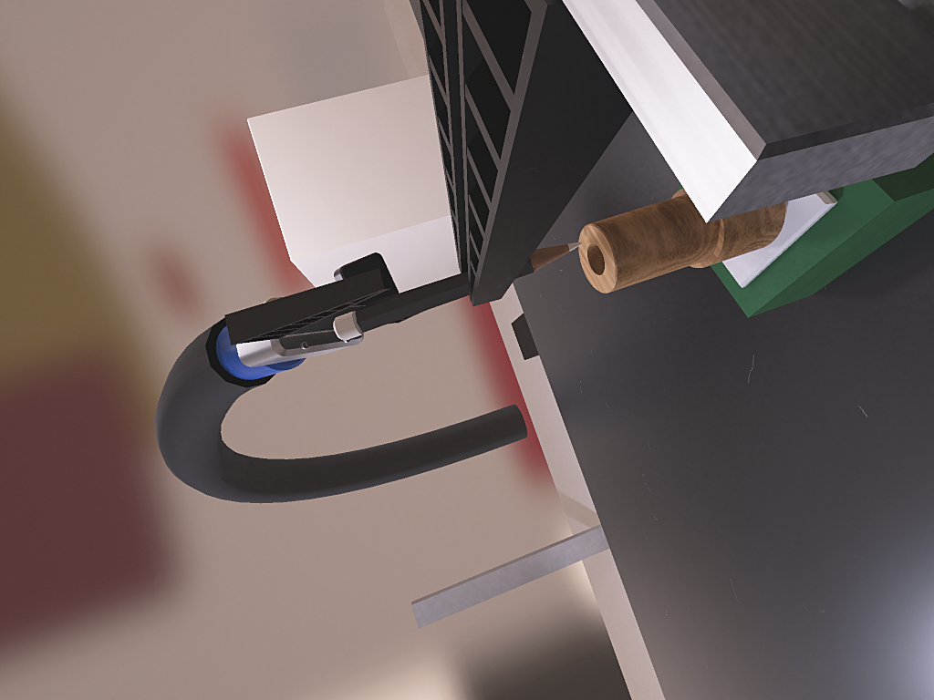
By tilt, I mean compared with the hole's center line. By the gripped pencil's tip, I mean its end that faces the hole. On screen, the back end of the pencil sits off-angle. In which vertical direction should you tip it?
Up
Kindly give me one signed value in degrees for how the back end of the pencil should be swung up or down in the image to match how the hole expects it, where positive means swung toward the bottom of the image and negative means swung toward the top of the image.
-2°
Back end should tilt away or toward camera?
toward
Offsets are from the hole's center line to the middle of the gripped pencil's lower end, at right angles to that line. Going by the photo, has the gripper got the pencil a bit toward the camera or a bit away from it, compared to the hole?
A bit away from the camera, 3.1 mm.
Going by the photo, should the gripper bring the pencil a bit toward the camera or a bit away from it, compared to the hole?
A bit toward the camera, 3.1 mm.
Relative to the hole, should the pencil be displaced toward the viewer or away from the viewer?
Toward the viewer
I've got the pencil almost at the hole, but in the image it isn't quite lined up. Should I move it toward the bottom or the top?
bottom
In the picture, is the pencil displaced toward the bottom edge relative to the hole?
No
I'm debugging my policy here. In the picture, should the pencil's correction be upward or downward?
Downward
